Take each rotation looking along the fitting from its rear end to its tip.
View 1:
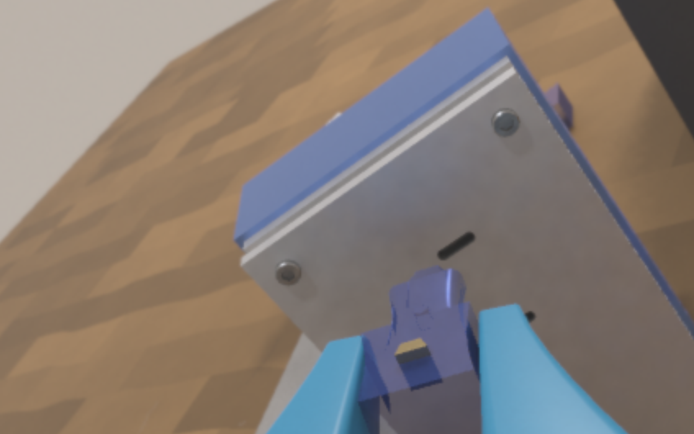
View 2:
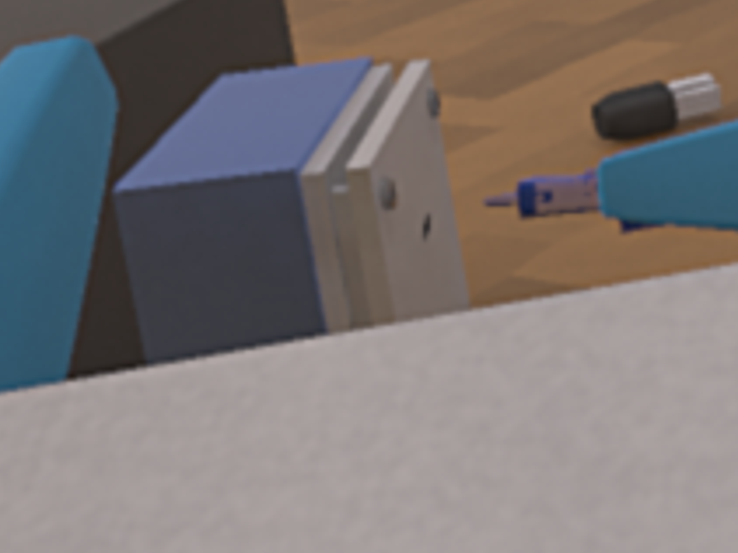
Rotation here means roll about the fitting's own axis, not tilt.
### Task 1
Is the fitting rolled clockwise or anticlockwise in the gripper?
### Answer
anticlockwise

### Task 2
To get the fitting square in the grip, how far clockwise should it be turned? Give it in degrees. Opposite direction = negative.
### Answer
+6
